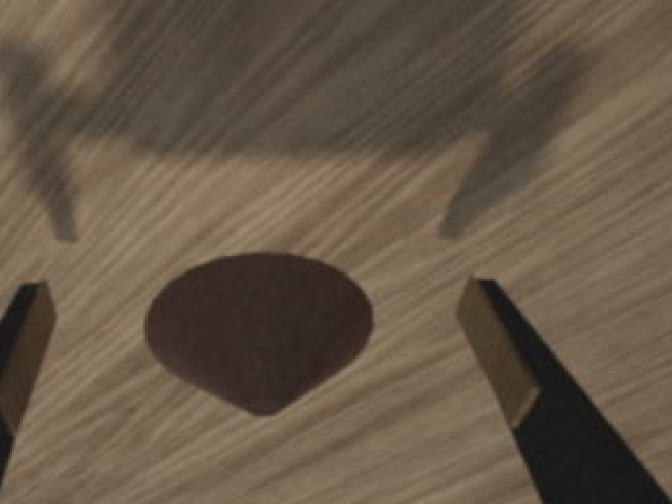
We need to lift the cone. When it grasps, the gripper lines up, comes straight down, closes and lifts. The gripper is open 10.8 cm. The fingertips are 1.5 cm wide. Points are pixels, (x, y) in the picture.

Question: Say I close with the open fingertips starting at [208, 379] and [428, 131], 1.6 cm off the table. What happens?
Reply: A finger hits the cone on the way in.
